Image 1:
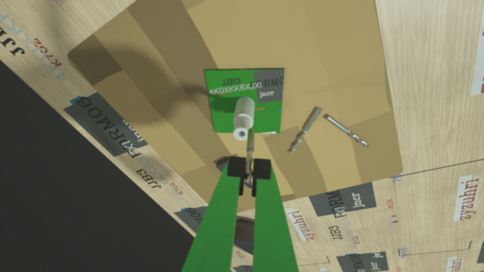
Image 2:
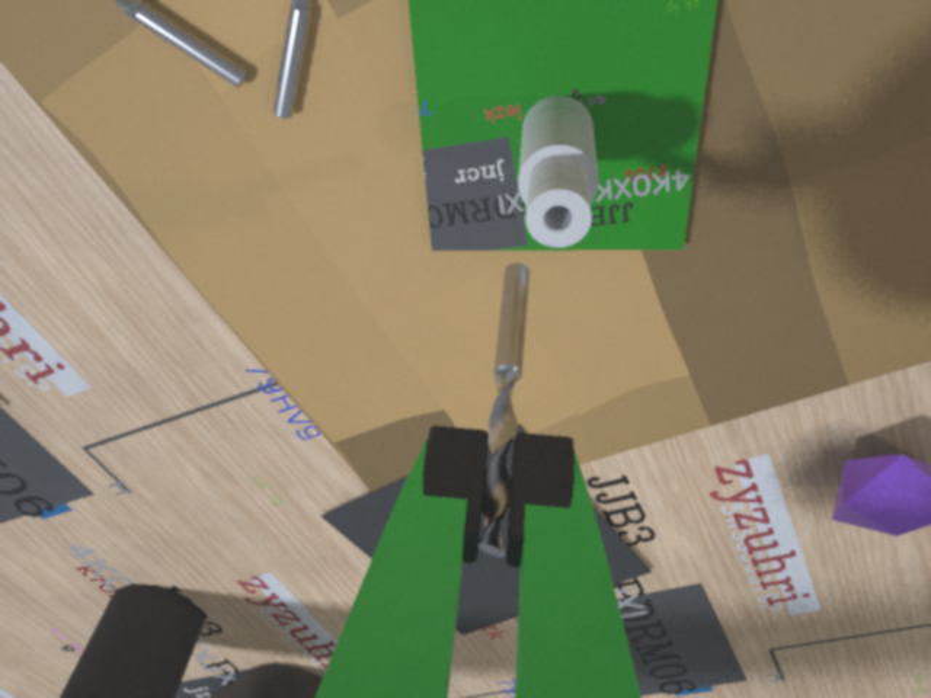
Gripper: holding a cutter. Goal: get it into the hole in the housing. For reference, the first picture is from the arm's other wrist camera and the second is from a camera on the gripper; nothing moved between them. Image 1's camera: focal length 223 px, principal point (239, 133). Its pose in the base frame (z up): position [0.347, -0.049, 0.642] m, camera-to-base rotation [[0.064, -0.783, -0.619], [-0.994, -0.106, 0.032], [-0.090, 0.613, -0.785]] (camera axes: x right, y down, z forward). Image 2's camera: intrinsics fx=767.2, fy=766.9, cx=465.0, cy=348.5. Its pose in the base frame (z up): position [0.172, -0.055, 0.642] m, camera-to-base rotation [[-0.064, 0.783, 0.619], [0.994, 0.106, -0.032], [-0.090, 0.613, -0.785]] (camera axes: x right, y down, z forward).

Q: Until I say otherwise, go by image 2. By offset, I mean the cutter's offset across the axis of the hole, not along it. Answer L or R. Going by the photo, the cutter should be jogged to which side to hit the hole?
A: R
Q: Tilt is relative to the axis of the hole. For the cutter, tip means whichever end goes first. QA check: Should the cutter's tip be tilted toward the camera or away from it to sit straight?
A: The tip should be tilted 10.8° away from the camera.
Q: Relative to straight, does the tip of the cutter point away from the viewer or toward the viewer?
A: toward
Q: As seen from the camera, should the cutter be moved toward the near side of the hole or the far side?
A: near
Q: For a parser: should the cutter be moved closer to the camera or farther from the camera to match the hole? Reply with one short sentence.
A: It should be moved closer to the camera.
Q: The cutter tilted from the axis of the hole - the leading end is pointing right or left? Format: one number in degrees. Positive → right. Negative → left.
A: 1.4
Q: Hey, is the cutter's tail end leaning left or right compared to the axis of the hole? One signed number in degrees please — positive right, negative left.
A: -1.4
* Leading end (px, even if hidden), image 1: (251, 130)
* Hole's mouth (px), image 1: (241, 134)
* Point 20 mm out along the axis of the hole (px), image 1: (239, 152)
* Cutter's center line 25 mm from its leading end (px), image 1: (250, 149)
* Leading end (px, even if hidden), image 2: (517, 270)
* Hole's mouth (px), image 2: (558, 219)
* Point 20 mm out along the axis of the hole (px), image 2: (559, 275)
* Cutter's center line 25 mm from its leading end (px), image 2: (508, 370)
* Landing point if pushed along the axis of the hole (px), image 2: (518, 254)
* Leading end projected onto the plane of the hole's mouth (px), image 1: (251, 125)
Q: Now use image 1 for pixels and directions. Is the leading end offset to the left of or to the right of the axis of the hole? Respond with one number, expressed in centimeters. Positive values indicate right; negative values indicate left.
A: 0.67
